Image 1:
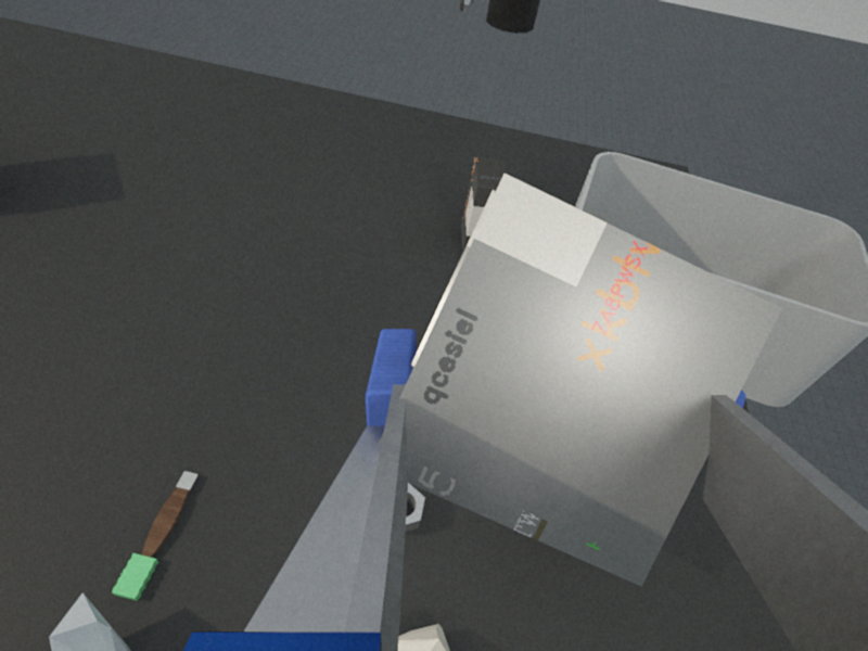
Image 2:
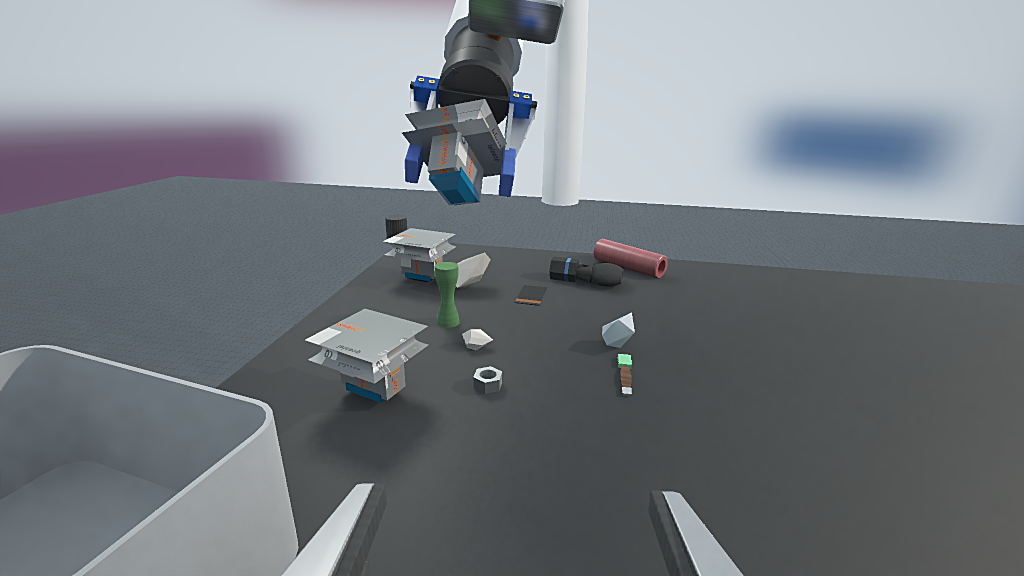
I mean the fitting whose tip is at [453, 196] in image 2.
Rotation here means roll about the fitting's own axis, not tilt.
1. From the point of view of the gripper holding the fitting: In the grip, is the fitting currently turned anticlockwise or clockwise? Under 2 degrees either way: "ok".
clockwise
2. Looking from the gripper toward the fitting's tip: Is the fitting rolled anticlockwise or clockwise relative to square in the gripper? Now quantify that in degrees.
25 degrees clockwise
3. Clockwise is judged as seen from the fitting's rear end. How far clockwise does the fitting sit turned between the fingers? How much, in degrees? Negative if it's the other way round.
25
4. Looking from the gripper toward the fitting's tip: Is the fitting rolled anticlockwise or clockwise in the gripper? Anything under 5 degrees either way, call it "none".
clockwise
